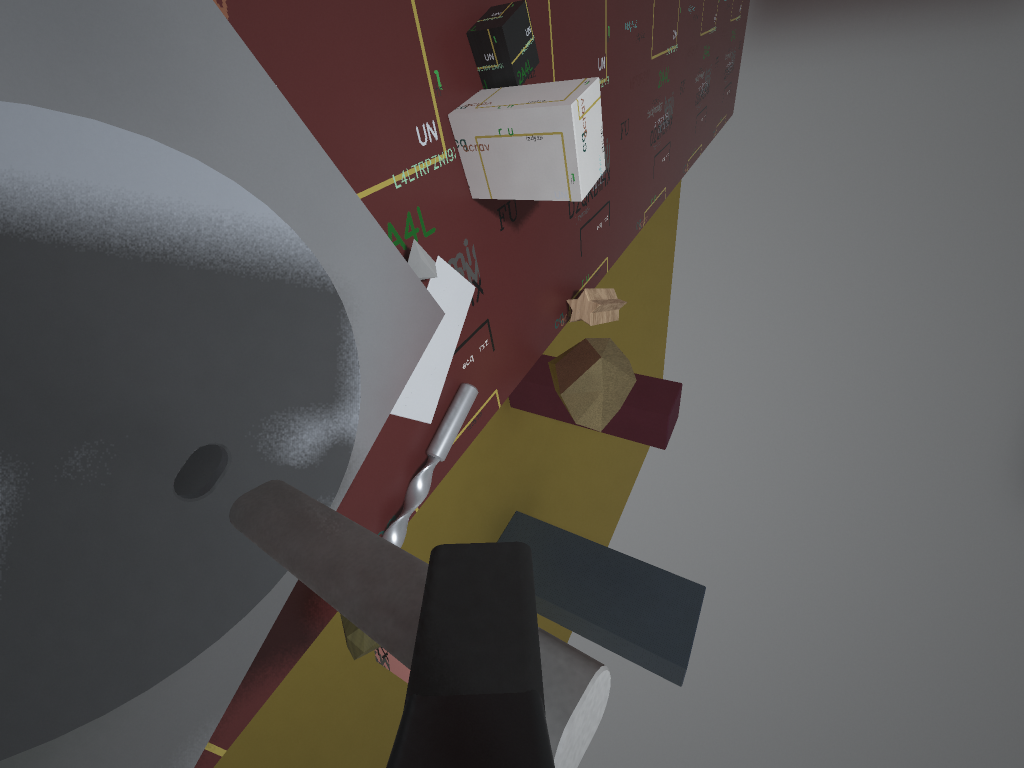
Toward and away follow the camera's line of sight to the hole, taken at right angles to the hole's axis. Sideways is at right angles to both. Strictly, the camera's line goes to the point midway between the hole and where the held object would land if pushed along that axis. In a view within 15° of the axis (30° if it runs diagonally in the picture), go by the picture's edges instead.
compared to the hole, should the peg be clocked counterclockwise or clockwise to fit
counterclockwise
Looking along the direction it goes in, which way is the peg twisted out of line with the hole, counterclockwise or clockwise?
It's twisted 37° clockwise out of line.
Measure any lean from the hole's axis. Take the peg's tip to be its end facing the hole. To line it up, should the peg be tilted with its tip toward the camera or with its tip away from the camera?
Tilt it 10° with its tip toward the camera.
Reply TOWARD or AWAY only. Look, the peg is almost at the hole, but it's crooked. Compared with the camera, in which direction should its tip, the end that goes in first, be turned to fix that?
TOWARD
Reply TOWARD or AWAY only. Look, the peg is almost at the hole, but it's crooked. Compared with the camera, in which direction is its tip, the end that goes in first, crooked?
AWAY
